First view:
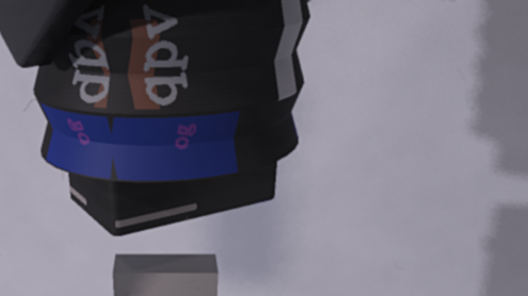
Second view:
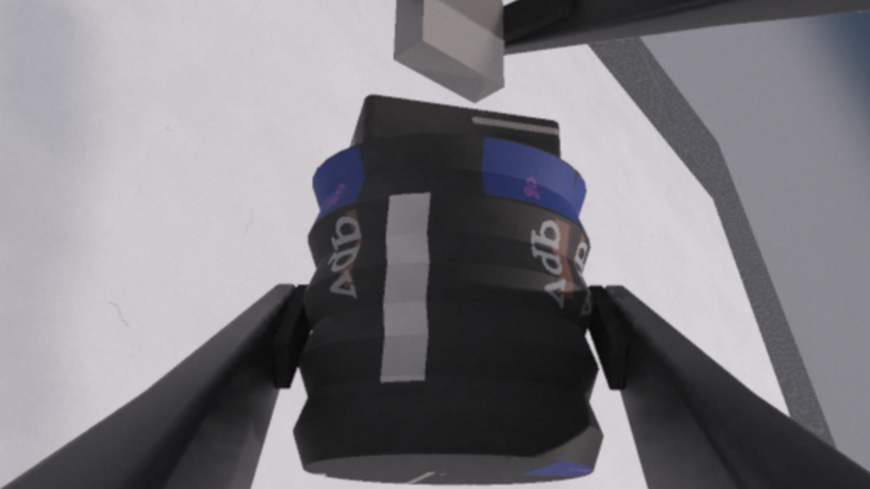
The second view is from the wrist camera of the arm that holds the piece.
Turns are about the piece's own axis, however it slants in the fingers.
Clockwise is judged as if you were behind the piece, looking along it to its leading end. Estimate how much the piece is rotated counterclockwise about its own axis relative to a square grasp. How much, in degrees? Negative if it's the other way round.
-15
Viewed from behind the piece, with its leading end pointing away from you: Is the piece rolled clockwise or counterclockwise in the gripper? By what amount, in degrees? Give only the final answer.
15° clockwise
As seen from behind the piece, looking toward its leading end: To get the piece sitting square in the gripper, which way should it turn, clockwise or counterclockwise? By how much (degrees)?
15° counterclockwise
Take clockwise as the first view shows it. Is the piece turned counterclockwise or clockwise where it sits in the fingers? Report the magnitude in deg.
15° clockwise
